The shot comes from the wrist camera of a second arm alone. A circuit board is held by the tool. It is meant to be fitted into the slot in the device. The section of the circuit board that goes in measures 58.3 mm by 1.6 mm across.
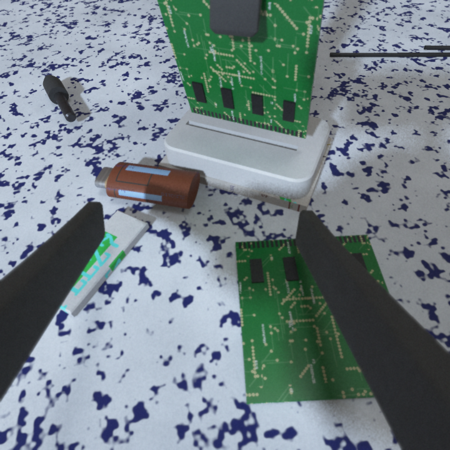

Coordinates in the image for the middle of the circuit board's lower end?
(246, 123)

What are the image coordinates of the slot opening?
(239, 134)

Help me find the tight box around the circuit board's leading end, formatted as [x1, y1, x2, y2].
[193, 110, 304, 138]

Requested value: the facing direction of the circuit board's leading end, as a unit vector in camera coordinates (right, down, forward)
[0.13, 0.42, 0.90]

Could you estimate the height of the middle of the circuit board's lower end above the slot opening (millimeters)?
8.9

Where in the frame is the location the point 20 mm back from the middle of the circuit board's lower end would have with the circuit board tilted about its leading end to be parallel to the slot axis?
(246, 84)

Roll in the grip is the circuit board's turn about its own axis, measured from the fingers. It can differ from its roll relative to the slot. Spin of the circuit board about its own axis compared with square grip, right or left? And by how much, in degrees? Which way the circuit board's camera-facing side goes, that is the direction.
14 degrees left

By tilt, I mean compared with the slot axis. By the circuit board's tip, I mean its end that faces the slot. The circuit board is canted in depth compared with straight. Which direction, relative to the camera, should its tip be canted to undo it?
Toward the camera

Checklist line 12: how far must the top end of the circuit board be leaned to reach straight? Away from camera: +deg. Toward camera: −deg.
13°

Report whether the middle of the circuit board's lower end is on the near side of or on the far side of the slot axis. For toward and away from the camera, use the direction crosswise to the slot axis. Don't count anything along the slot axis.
near side

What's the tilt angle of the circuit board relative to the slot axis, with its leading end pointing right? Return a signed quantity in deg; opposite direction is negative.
5
